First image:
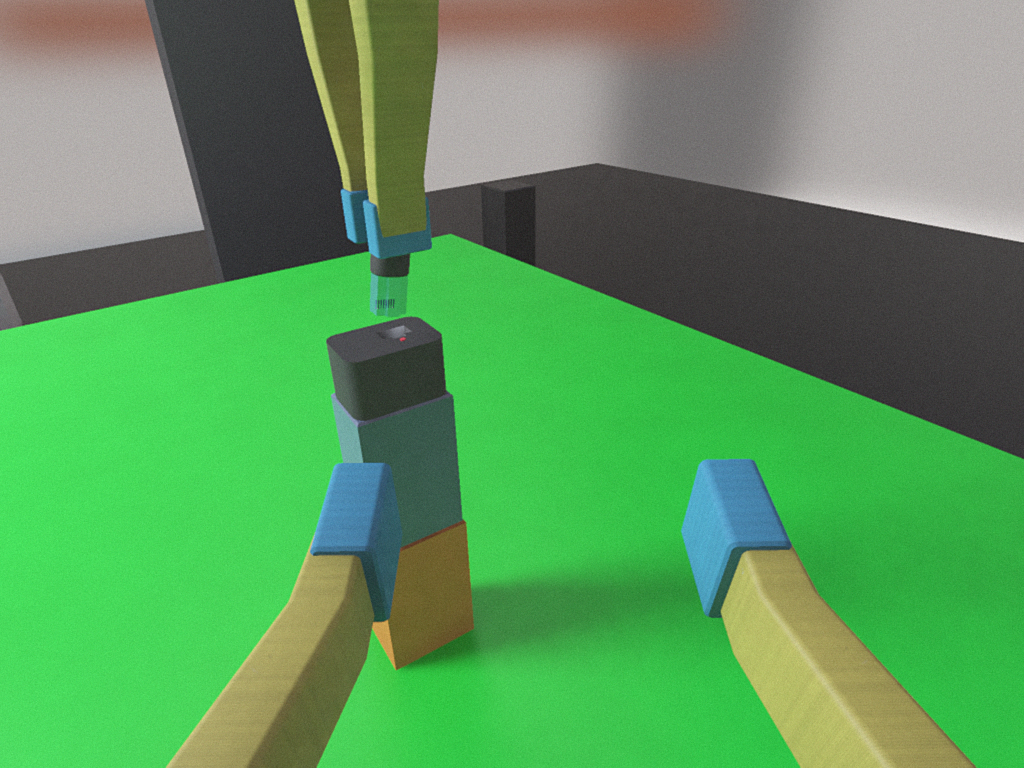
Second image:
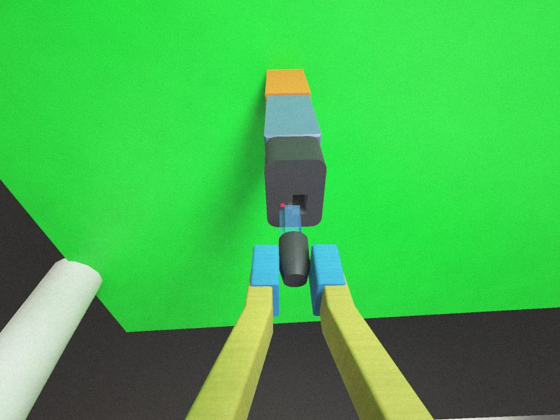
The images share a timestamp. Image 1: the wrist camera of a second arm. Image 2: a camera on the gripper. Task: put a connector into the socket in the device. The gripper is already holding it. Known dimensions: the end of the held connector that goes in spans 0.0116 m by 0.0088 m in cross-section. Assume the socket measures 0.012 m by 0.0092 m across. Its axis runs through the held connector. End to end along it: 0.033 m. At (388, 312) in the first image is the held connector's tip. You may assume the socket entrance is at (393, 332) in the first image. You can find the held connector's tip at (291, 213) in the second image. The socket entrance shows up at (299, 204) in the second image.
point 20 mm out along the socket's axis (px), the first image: (387, 283)
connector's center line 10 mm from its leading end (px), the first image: (389, 286)
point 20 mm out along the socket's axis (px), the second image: (303, 232)
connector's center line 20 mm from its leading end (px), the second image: (293, 250)
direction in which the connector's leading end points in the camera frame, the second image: [-0.01, -0.74, 0.67]
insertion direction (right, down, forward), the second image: [-0.01, -0.62, 0.78]
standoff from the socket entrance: 0.0105 m
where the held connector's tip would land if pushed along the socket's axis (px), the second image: (290, 199)
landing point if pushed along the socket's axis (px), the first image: (391, 338)
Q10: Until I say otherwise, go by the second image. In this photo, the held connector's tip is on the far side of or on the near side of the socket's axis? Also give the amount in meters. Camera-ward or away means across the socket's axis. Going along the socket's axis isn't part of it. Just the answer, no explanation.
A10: 0.0034 m to the near side
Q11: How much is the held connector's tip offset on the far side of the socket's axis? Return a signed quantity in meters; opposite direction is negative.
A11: -0.0034
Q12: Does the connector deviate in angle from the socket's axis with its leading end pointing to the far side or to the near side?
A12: near side
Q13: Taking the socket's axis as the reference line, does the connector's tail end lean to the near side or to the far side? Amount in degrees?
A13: 9.4° to the far side
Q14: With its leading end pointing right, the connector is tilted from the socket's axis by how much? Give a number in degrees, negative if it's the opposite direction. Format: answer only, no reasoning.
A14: +1.2
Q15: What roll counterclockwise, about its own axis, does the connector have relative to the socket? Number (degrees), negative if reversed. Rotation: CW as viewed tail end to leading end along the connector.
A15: -1.0
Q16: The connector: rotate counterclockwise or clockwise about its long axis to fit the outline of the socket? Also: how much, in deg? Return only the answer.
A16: 1.0° counterclockwise
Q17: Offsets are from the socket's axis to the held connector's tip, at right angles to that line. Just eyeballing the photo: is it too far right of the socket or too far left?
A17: It's too far left.
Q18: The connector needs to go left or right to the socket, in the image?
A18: Right
